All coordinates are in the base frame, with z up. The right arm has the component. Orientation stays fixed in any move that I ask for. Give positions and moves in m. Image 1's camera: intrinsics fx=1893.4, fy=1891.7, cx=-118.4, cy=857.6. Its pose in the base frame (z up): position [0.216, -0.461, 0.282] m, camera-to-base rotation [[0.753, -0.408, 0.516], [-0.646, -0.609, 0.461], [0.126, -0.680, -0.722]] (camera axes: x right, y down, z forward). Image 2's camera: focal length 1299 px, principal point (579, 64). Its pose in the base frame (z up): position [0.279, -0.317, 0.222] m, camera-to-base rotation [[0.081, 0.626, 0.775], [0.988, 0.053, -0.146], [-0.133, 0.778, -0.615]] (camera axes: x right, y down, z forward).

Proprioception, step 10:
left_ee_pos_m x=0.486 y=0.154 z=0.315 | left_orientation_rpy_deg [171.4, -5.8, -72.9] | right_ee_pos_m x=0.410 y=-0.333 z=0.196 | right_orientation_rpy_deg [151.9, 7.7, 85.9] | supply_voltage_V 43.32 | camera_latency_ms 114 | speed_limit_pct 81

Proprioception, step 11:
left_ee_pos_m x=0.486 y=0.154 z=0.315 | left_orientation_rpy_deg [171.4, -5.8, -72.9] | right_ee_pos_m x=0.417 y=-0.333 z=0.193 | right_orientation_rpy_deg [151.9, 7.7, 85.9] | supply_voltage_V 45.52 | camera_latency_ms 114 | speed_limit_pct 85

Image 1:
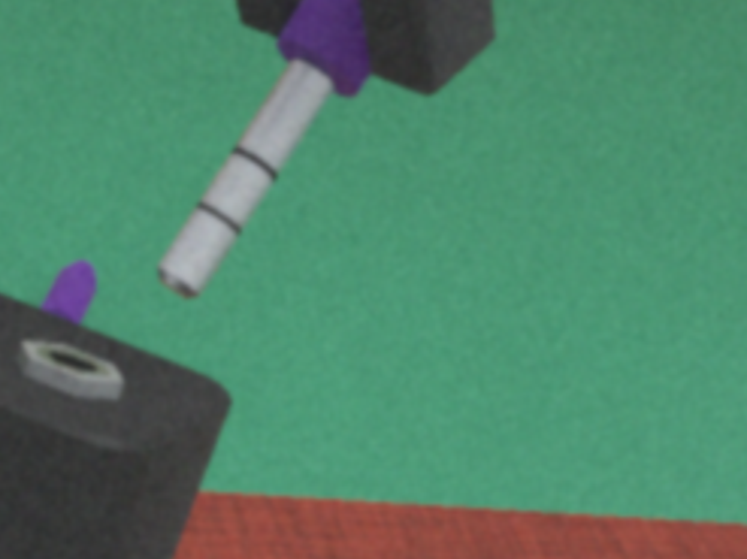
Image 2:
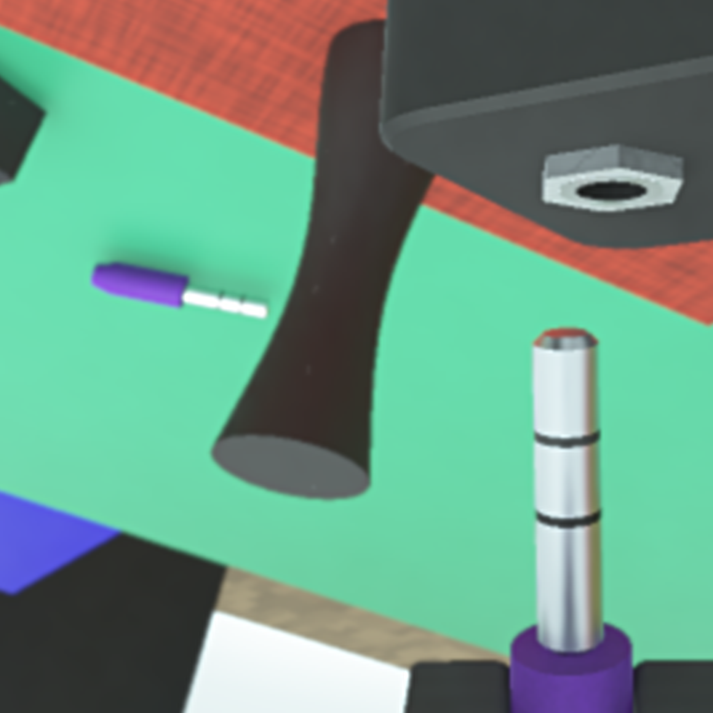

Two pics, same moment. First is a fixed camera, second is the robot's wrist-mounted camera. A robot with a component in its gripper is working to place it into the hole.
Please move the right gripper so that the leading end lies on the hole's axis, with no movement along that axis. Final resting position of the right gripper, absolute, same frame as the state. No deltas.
x=0.409 y=-0.328 z=0.195
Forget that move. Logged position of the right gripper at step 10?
x=0.410 y=-0.333 z=0.196
